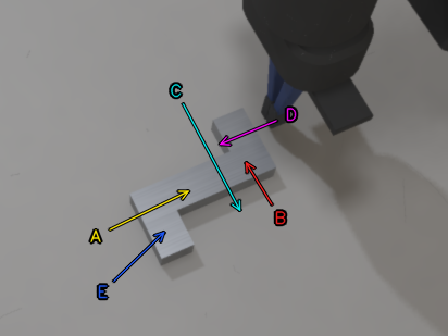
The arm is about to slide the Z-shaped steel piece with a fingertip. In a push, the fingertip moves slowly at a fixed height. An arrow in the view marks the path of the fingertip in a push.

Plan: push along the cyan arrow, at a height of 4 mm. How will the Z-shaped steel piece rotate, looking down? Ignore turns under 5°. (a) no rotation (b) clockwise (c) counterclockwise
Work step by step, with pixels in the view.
The push goes from (182, 103) to (239, 210).
In the view, it goes mostly down.
The center of mass is at (202, 184).
The push's line passes right of the center of mass.
Pushing down, right of the center of mass, turns it clockwise.
Answer: b
